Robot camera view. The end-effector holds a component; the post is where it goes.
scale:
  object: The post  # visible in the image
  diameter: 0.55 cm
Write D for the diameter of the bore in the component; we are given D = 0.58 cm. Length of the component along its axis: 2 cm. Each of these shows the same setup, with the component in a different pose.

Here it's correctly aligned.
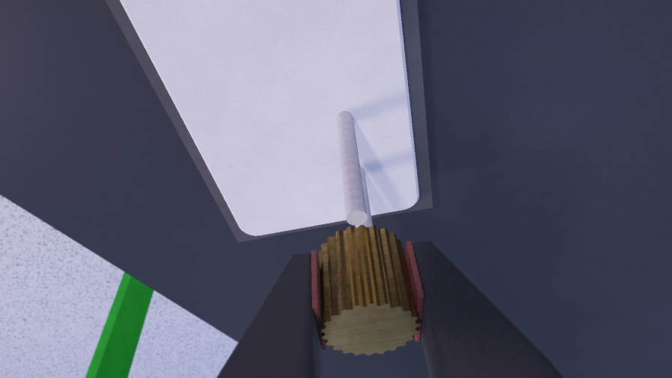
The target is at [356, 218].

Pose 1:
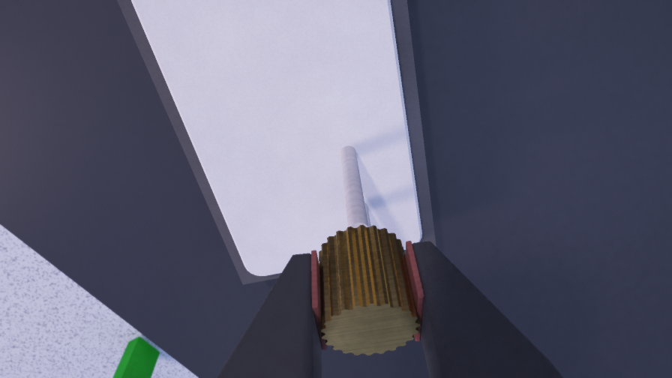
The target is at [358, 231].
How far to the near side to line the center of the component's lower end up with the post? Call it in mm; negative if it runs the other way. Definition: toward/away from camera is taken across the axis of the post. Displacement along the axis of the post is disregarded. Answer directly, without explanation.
-3.0
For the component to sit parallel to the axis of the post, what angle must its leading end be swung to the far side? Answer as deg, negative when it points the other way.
11.0
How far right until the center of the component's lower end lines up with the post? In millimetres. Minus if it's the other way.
0.2
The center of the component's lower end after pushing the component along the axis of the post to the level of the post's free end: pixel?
[356, 221]
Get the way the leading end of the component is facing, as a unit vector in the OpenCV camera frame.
[-0.05, -0.68, 0.74]
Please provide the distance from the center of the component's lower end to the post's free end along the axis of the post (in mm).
12.7

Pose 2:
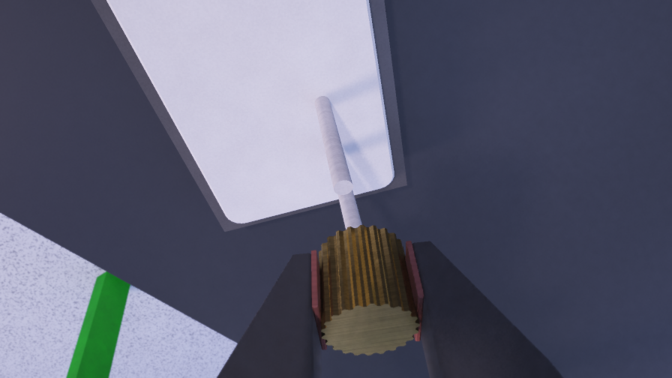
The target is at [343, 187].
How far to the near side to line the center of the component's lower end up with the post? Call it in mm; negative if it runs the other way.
-1.5
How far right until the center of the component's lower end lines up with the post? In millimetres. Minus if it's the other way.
-0.3
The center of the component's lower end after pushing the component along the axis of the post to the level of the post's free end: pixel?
[343, 183]
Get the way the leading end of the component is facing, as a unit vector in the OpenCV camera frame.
[-0.05, -0.68, 0.74]
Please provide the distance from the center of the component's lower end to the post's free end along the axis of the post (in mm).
25.0

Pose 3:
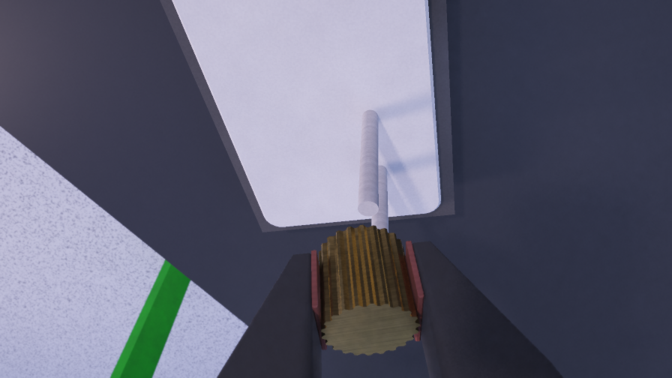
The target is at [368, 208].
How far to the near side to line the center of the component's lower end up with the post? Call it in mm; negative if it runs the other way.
-0.8
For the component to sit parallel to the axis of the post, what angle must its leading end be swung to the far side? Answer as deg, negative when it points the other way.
1.7
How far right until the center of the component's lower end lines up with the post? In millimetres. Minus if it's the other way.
1.4
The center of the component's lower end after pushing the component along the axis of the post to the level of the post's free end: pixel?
[362, 206]
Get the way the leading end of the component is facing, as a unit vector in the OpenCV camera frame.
[-0.05, -0.68, 0.74]
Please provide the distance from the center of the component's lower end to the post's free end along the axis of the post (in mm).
16.1

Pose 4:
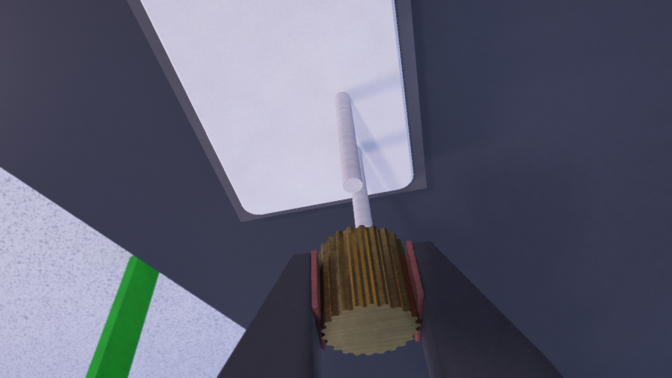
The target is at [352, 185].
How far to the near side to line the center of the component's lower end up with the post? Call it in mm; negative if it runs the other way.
0.1
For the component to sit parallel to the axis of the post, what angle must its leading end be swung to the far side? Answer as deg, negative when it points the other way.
0.3
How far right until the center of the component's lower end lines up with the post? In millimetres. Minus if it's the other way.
0.0
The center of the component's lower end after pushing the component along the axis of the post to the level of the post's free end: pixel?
[352, 185]
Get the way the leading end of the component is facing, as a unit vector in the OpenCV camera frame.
[-0.05, -0.68, 0.73]
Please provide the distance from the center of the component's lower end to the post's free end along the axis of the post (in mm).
23.7

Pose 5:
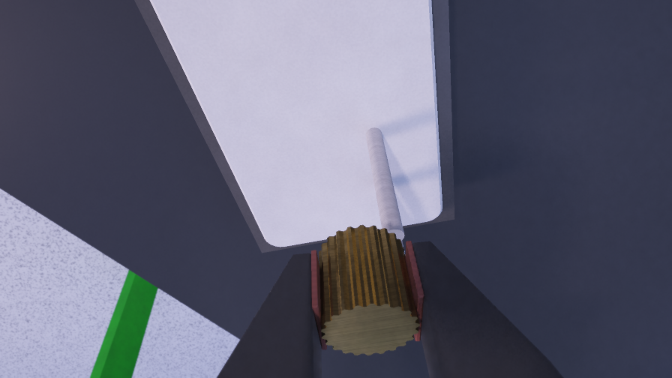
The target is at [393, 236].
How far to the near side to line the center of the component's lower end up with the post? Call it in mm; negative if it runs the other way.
-7.2
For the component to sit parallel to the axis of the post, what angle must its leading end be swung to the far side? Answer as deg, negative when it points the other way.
0.0
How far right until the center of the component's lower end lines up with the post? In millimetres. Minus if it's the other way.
8.6
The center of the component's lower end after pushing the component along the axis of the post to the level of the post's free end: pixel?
[357, 222]
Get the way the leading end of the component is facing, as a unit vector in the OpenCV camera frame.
[-0.05, -0.68, 0.74]
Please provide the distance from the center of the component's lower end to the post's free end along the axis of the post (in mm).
9.8

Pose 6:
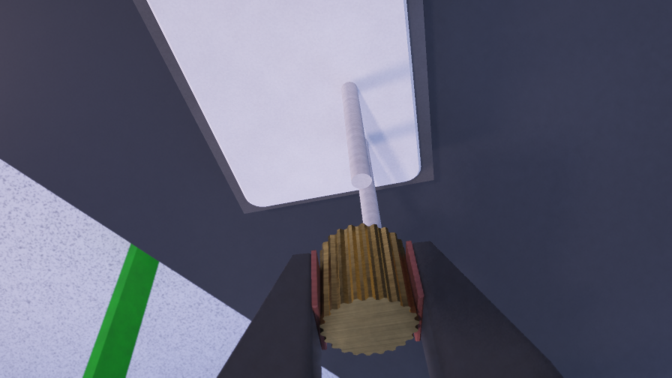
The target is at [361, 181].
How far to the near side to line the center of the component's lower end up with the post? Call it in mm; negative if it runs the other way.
2.9
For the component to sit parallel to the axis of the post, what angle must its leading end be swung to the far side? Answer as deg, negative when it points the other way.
-5.6
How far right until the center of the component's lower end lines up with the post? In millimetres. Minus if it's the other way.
2.1
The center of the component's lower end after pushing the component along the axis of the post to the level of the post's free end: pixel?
[354, 190]
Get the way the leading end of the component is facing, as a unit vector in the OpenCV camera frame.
[-0.03, -0.63, 0.78]
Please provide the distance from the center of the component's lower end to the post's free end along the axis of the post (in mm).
21.4

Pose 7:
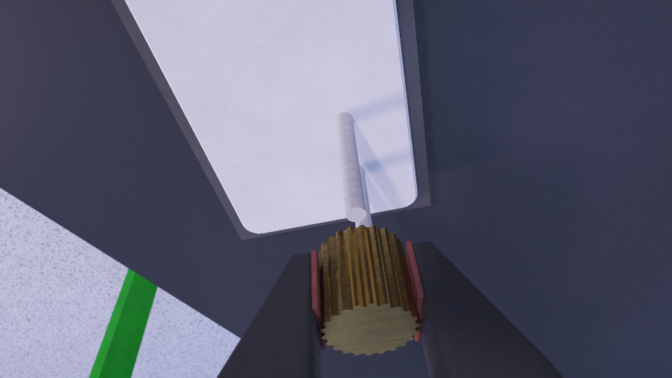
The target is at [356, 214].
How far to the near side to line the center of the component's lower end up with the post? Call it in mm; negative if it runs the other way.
-3.1
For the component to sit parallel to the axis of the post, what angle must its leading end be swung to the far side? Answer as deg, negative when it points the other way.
0.0
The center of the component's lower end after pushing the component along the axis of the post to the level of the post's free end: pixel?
[355, 206]
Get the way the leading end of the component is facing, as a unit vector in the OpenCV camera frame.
[-0.05, -0.68, 0.74]
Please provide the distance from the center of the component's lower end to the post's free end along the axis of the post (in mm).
15.7
